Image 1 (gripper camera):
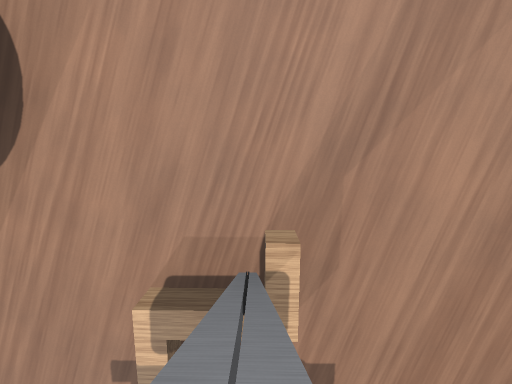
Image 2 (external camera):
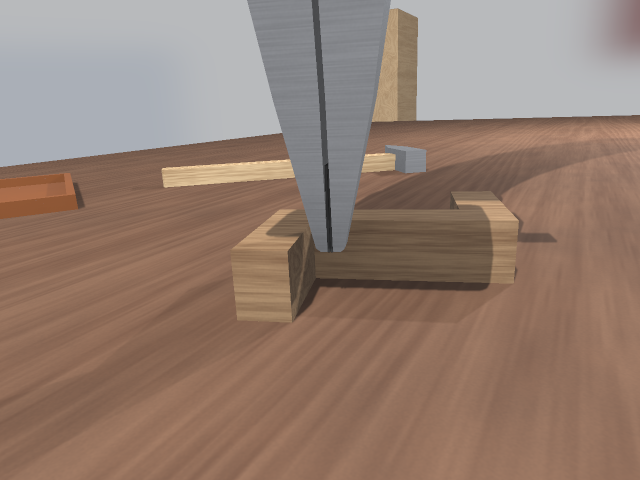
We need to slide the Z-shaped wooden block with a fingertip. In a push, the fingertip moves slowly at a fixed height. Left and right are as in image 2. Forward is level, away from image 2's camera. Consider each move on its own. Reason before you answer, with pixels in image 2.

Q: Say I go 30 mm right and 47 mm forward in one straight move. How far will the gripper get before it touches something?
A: Path of the gripper's tip: (331, 249) to (397, 213)
Height above the table: 17 mm to 17 mm
After 15 mm, a finger hits the Z-shaped wooden block at (352, 219).
Answer: About 15 mm

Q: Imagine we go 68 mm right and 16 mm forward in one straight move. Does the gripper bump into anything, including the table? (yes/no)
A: Path of the gripper's tip: (331, 249) to (516, 228)
Height above the table: 17 mm to 17 mm
After 31 mm, a finger hits the Z-shaped wooden block at (410, 220).
Answer: yes

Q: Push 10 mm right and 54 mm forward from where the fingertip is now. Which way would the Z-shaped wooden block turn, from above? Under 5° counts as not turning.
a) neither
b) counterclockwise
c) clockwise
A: Center of mass: (387, 243)
Path: (331, 249) to (351, 212)
Looking along the push, its line passes 17 mm left of the center of mass.
Pushing on the left turns it clockwise.
Answer: c

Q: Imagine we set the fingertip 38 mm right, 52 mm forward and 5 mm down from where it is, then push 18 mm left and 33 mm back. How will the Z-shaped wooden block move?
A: Center of mass: (387, 243)
Path: (415, 220) to (385, 244)
The line of the push goes through the center of mass.
That leaves almost no lever to turn it.
Answer: It slides along with almost no turn.
